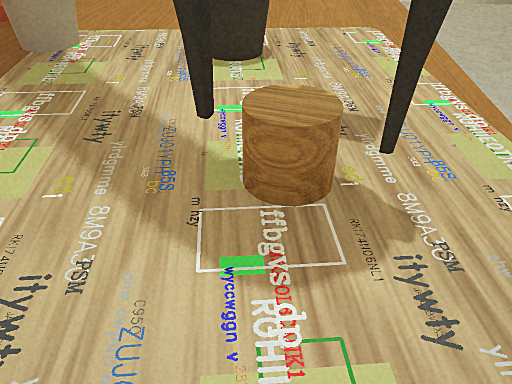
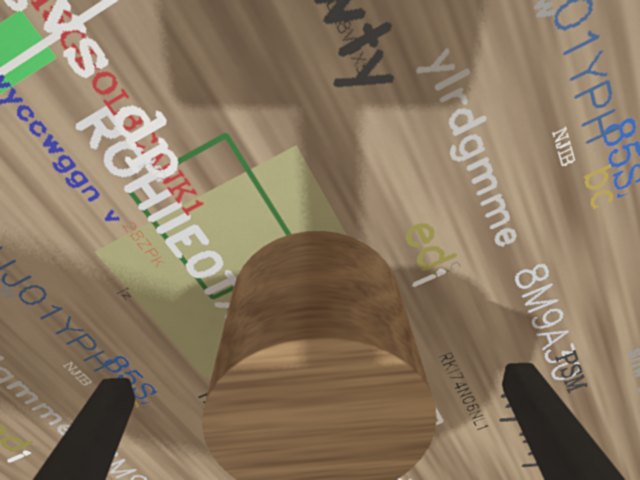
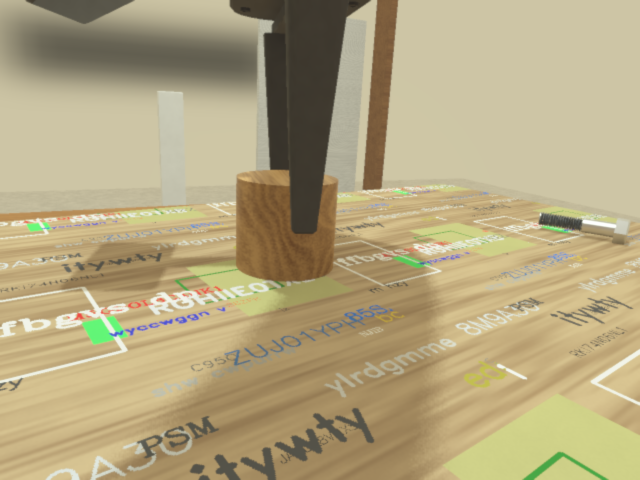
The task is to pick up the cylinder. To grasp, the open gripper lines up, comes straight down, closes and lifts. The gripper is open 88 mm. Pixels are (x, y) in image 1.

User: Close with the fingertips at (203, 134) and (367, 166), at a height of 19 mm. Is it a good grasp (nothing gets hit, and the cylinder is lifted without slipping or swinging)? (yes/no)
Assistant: yes
